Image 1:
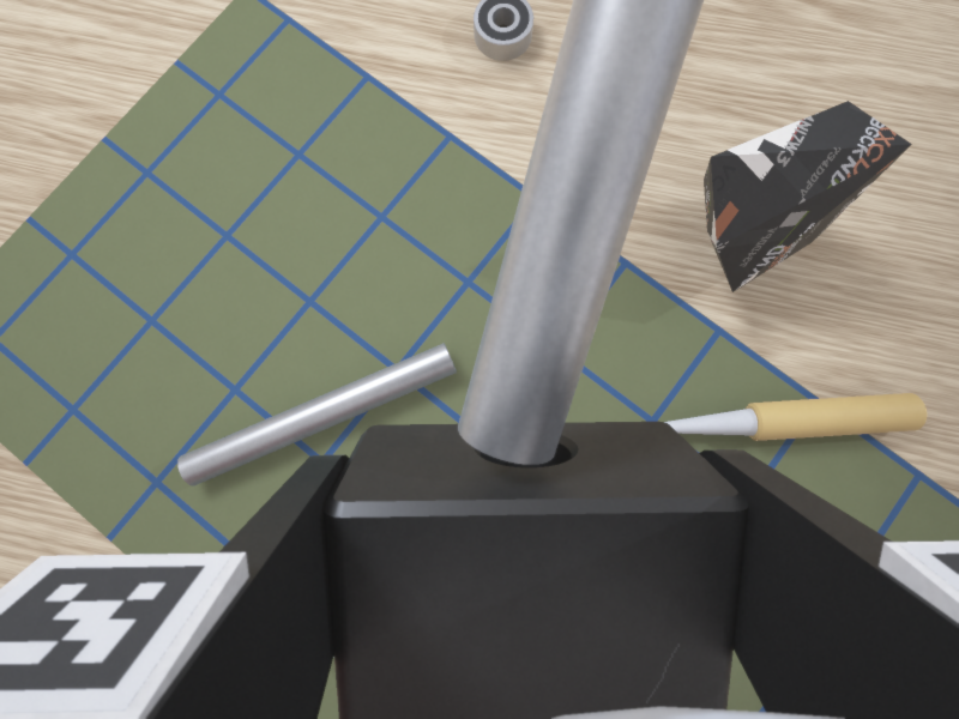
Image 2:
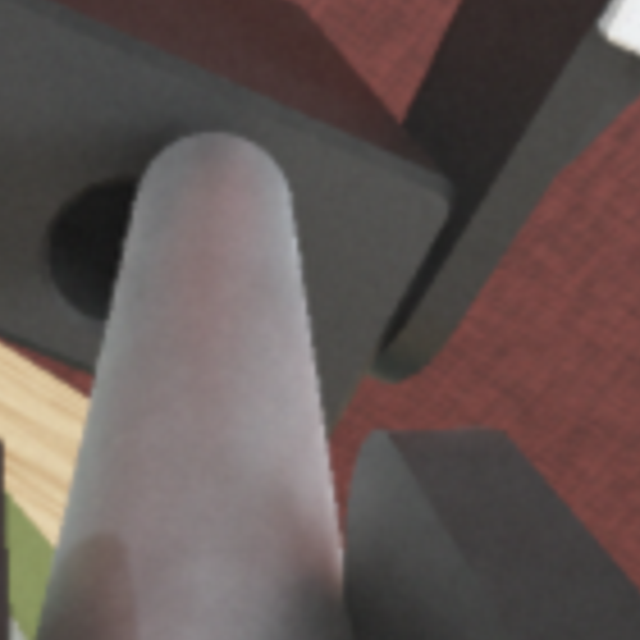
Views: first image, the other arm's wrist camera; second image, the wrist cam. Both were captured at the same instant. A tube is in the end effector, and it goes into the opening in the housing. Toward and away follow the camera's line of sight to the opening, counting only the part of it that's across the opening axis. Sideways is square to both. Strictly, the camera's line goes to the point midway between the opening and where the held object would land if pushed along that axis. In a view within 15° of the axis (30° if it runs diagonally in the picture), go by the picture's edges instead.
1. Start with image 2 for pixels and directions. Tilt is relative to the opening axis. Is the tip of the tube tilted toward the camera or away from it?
away
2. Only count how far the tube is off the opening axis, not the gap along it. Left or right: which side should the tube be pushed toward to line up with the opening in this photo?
left
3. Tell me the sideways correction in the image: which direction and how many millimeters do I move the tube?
Left, 8.9 mm
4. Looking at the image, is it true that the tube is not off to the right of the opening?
No
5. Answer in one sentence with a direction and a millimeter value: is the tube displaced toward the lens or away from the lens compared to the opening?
It is displaced 2.8 mm toward the lens.
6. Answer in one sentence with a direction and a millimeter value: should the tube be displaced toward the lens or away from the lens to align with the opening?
It should be displaced 2.8 mm away from the lens.
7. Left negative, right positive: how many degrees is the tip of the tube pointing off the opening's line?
6°
